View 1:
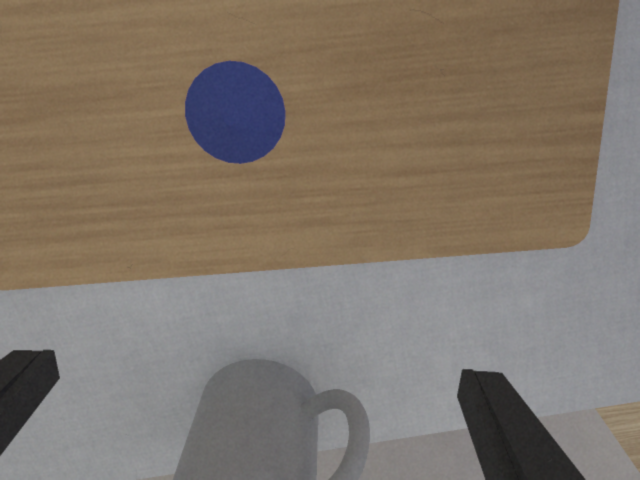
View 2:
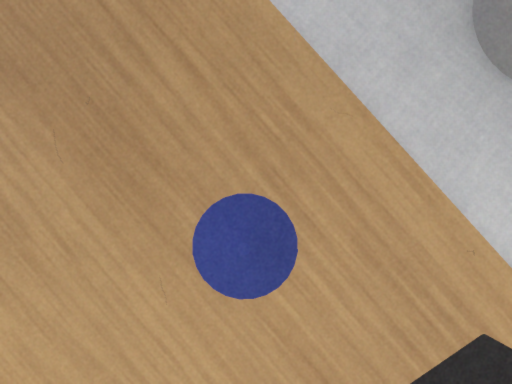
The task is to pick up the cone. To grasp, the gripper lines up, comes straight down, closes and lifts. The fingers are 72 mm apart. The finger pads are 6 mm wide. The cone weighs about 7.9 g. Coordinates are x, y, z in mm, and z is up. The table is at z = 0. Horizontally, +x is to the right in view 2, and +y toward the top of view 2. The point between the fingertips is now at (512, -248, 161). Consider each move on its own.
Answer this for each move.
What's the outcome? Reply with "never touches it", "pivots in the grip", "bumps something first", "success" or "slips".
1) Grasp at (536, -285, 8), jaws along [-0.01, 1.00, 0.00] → never touches it
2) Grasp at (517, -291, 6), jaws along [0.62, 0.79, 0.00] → slips
